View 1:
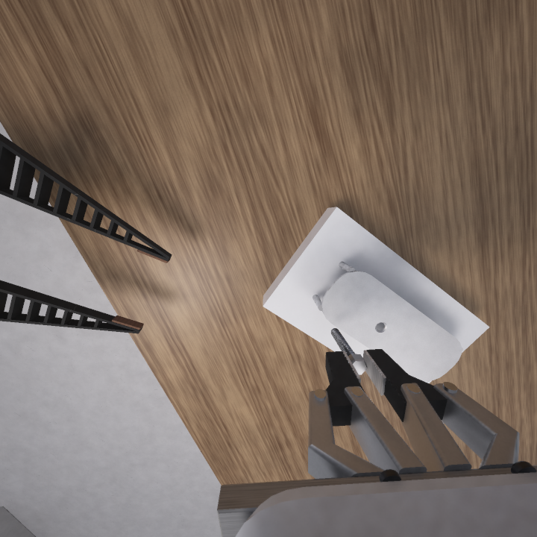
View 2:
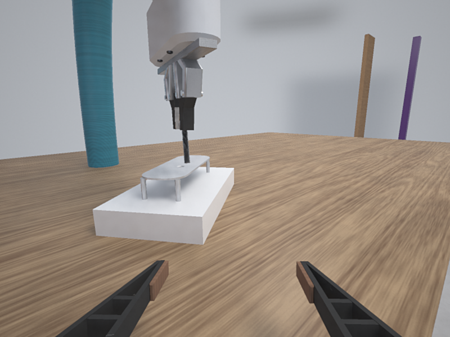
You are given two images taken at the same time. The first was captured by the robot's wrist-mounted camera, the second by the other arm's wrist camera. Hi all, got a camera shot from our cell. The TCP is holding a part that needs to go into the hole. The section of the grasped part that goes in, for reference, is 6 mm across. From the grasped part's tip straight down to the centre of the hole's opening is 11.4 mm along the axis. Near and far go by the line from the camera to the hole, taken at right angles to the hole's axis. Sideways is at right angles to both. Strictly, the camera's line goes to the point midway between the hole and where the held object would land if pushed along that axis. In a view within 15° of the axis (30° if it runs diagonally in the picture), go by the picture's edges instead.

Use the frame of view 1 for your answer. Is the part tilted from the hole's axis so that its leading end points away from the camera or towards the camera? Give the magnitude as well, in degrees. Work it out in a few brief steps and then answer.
If it were straight, the part would be seen about 35° from end-on
It's seen about 34° from end-on
Its rear end leans 35 - 34 = 1° towards the camera, so its leading end points away from the camera
So: away, 1°
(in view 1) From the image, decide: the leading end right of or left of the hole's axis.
left
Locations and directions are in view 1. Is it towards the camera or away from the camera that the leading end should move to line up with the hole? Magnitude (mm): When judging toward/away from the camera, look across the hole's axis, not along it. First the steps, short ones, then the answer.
View 1: leading end at (334, 331), hole at (381, 327)
View 2: leading end at (187, 163), hole at (180, 166)
Let g be the gap along the axis, d the offset away from view 1's camera, and s the offset to the right in view 1
s ≈ -28.0 mm
In view 1 it looks -16.6 mm out along the axis: 0.65 g + 0.76 d + 0.09 s = -16.6
In view 2 it looks 3.0 mm out along the axis: 0.98 g + 0.17 d + 0.12 s = 3.0
Solving: g = 11.4 mm, d = -28.3 mm
So: away, 28.3 mm
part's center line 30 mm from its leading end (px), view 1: (351, 358)
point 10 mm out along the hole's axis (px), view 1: (388, 334)
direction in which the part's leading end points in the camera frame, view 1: [-0.03, -0.24, 0.97]
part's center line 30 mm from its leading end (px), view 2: (184, 131)
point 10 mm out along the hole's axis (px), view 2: (180, 157)
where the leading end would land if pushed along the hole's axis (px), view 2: (187, 174)
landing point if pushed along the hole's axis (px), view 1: (329, 323)
